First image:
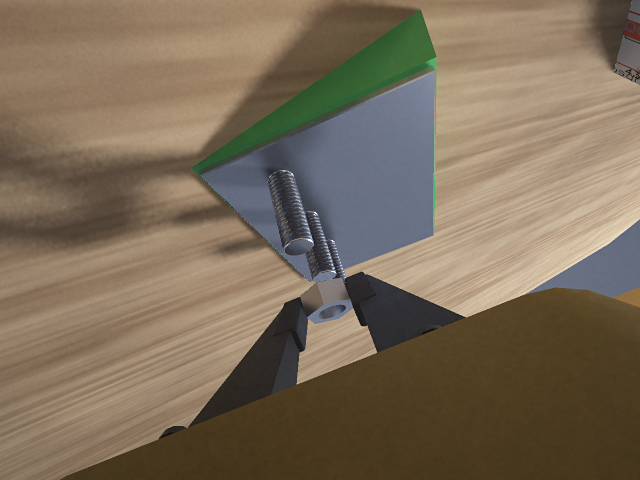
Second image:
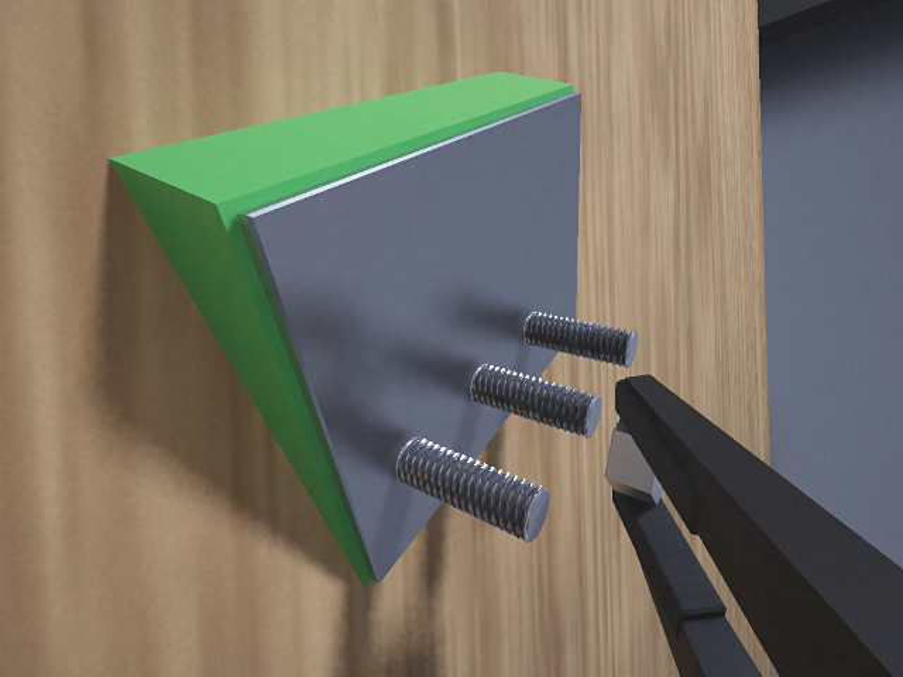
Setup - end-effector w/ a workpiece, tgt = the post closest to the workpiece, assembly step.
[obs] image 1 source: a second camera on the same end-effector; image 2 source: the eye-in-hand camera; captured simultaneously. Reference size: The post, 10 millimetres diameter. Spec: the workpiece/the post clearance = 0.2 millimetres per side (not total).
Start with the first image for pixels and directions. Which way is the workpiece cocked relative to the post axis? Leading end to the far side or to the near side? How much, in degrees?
far side, 3°

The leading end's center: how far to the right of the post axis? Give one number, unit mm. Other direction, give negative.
-1

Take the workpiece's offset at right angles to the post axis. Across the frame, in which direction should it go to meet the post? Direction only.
right

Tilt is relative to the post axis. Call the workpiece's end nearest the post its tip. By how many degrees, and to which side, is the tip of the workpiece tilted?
3° to the left

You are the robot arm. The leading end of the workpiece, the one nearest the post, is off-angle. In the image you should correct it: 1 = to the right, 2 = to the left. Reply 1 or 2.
1

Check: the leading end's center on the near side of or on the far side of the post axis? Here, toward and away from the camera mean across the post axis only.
near side

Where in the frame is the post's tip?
[324, 277]

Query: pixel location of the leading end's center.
[324, 290]

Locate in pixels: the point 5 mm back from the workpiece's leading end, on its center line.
[328, 303]

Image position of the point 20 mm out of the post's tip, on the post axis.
[339, 327]

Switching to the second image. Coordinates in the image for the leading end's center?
[620, 445]

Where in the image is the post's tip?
[594, 417]

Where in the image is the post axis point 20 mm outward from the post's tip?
[697, 448]

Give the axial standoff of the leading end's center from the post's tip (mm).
7 mm

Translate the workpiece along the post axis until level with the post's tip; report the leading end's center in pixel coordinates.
[586, 434]

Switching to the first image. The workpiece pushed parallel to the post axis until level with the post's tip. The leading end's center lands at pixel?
[319, 273]
